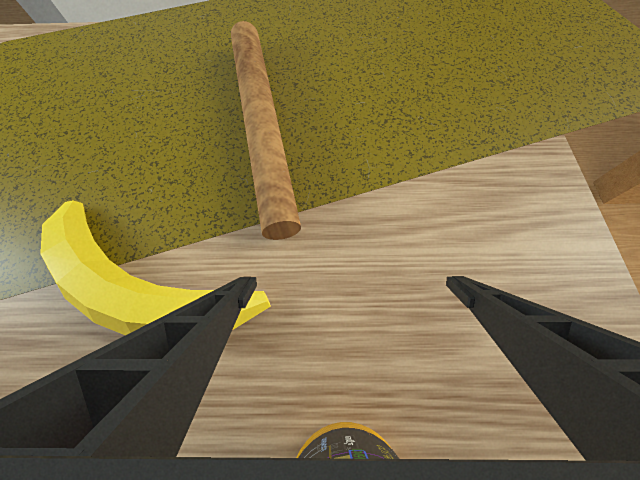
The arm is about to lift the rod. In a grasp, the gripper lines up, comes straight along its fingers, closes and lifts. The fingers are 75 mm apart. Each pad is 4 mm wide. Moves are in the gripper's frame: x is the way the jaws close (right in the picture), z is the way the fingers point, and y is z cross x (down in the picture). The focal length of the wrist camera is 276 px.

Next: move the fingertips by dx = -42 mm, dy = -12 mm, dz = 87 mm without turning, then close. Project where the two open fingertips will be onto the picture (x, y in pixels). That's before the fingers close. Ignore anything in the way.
(224, 212) and (332, 211)

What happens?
It's held firmly, and lifts cleanly.
